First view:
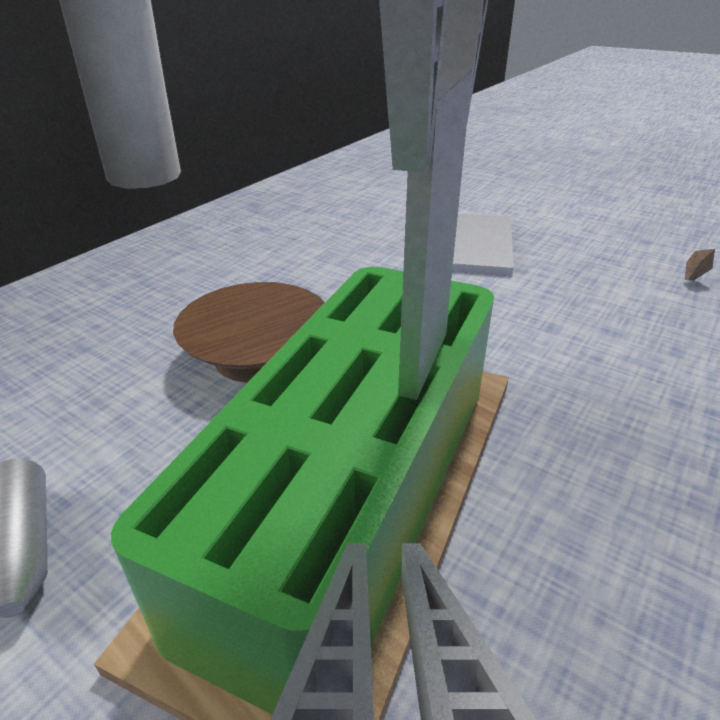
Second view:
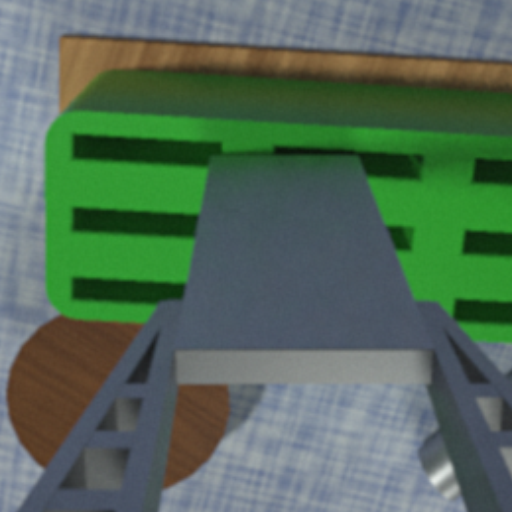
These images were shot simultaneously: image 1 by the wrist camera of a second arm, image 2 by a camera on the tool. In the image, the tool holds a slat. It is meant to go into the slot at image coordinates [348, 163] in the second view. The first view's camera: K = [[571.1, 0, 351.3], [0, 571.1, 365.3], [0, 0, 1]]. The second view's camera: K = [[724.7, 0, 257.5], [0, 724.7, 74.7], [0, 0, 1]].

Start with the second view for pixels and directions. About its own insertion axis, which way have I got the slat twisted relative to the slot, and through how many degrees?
Counterclockwise, through 4 degrees.
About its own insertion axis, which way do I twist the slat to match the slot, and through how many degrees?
Clockwise, through 4 degrees.
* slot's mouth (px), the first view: (409, 399)
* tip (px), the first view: (423, 363)
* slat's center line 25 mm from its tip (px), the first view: (428, 302)
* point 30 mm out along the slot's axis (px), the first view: (413, 323)
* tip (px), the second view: (284, 166)
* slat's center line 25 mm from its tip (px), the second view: (287, 201)
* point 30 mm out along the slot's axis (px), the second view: (363, 206)
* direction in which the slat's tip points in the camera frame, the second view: [0.00, -0.23, 0.97]
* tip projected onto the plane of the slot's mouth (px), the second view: (283, 163)
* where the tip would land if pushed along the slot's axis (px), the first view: (423, 368)
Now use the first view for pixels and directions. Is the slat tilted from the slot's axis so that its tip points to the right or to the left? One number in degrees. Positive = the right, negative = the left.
0
